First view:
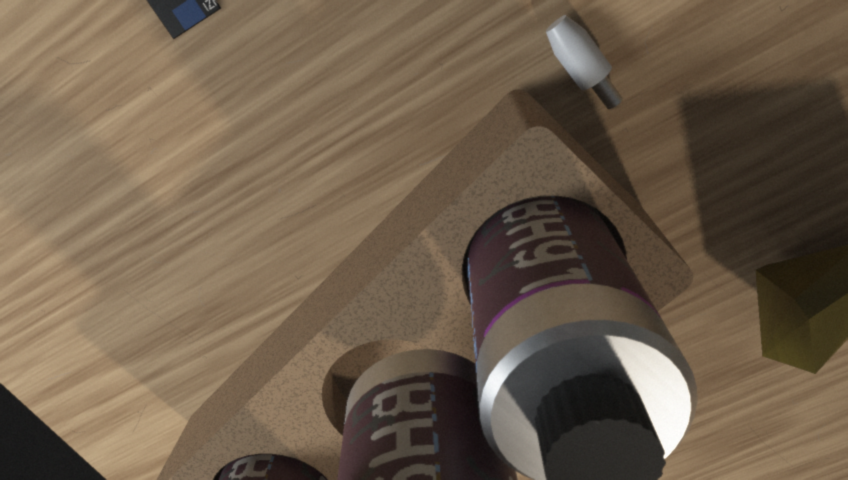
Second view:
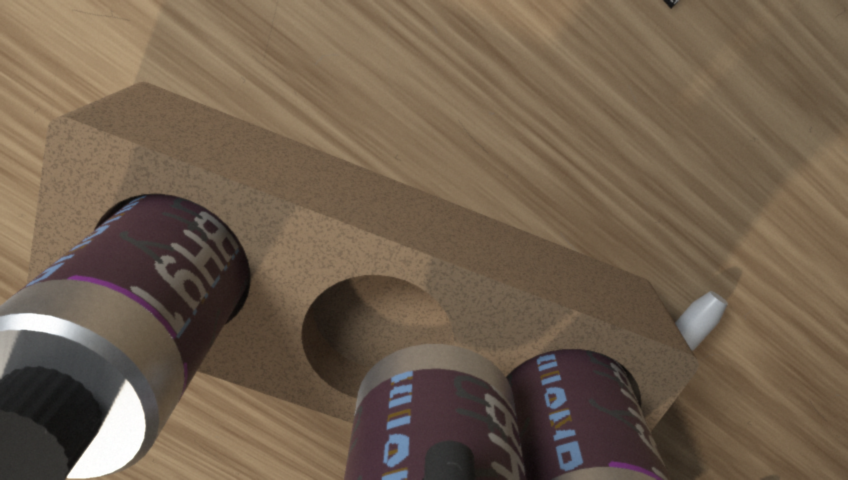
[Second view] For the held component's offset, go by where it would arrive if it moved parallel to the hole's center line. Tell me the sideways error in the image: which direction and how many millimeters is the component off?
Right, 17.8 mm
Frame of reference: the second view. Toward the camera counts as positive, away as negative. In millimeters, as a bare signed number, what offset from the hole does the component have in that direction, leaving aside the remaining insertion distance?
-2.3
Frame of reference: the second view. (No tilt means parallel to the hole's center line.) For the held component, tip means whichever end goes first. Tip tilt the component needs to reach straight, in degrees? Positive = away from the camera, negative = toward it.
+3°
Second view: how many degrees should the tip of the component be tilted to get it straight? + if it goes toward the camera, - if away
-3°
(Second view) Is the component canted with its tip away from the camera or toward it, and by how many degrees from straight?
Tip toward the camera, 3°
